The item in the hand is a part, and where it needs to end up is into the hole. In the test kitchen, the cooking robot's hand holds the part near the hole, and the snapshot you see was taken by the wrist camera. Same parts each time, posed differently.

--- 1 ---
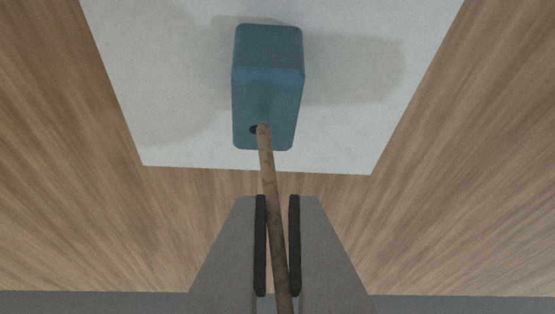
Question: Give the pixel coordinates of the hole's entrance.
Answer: x=256, y=129

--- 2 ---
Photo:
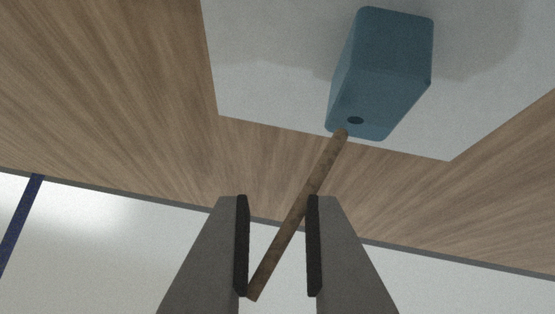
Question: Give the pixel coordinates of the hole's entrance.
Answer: x=355, y=120

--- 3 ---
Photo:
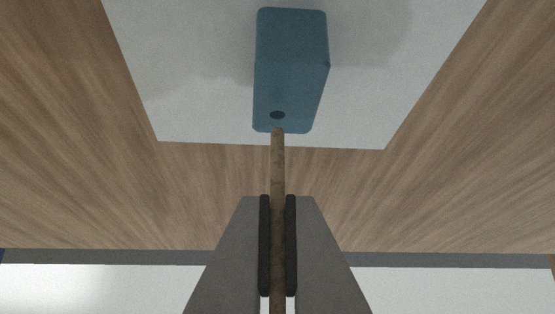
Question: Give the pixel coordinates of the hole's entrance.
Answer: x=277, y=115
